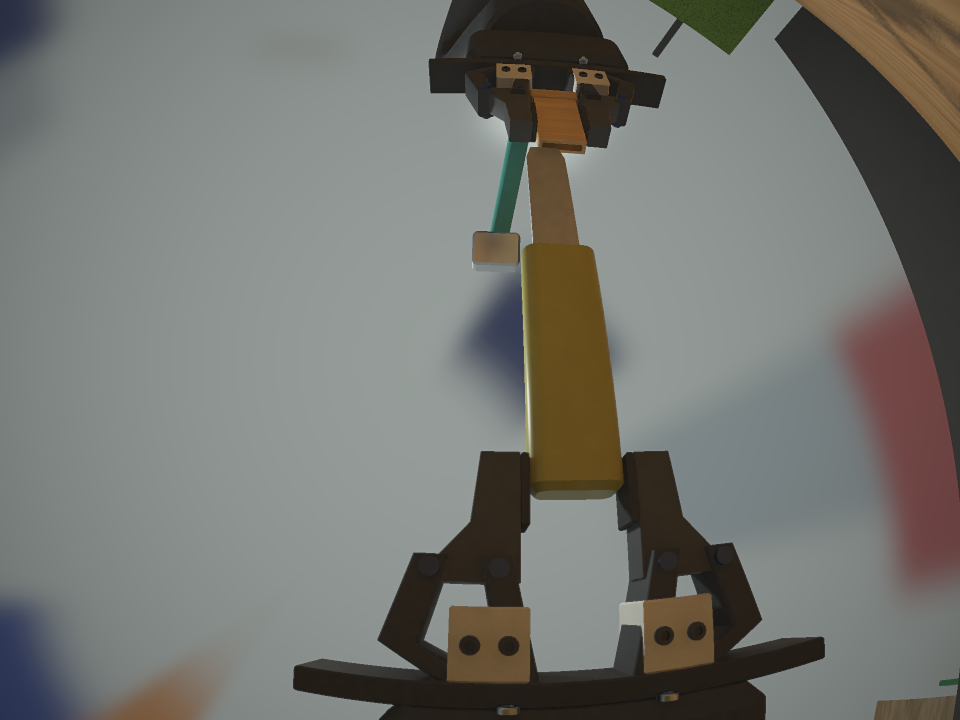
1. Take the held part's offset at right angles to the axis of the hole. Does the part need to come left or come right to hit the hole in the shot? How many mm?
Right, 7.7 mm
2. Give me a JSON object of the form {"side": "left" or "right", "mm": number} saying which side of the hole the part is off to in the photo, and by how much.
{"side": "left", "mm": 7.7}
